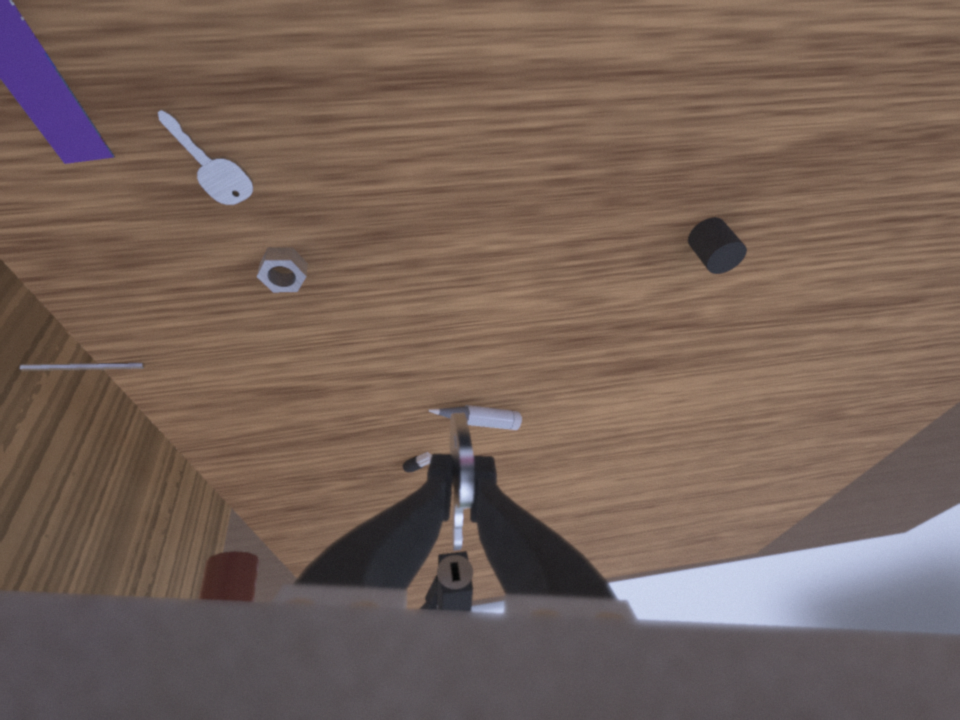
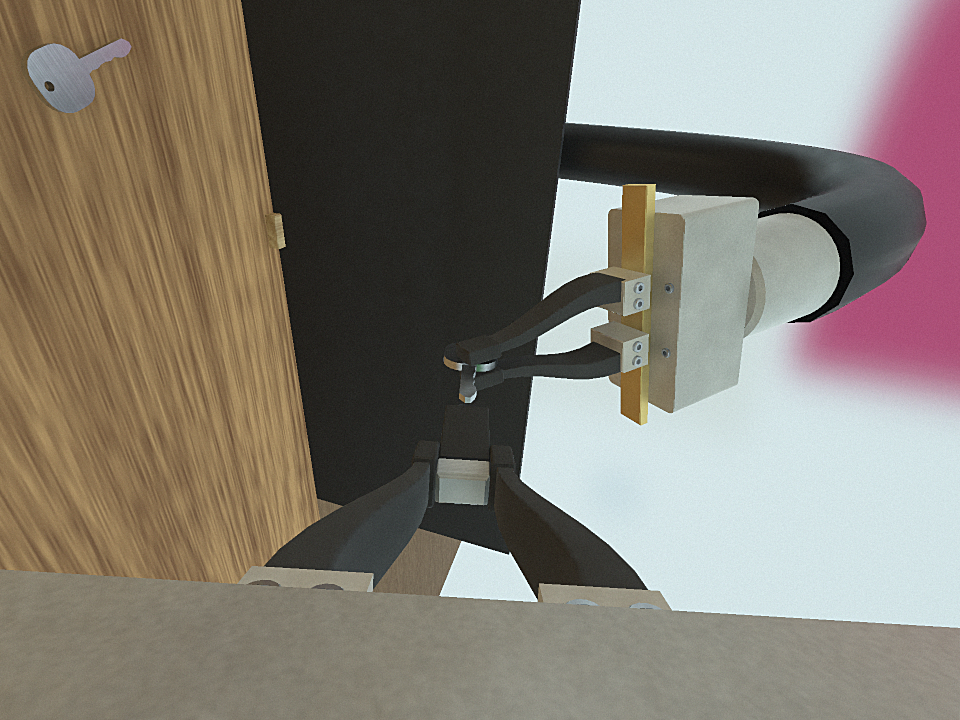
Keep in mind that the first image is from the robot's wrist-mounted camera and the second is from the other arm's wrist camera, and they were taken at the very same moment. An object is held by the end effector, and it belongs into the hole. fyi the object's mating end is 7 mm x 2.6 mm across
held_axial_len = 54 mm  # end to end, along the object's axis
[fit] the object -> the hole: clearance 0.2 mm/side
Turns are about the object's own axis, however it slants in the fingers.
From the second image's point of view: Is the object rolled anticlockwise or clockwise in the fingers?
clockwise
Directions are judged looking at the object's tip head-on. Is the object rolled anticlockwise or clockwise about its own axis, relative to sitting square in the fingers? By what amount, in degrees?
10° clockwise
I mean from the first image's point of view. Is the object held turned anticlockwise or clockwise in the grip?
anticlockwise
